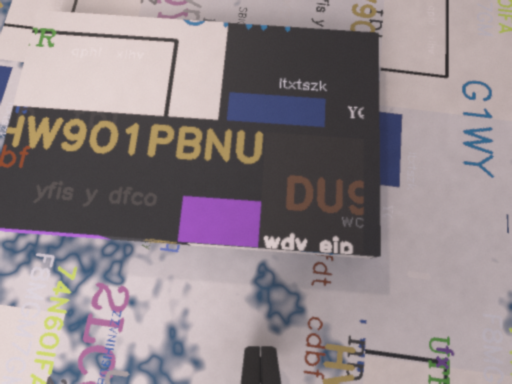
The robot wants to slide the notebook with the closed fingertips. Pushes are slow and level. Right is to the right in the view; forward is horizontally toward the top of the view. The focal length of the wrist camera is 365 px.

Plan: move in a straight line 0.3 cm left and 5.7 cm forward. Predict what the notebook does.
It slides, and turns counterclockwise by about 10° (seen from above).

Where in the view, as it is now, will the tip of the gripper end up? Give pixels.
[252, 184]

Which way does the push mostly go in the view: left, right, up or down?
up

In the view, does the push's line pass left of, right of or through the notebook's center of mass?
Right of it

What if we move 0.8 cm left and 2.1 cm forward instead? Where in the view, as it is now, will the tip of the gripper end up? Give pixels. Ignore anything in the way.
[235, 288]
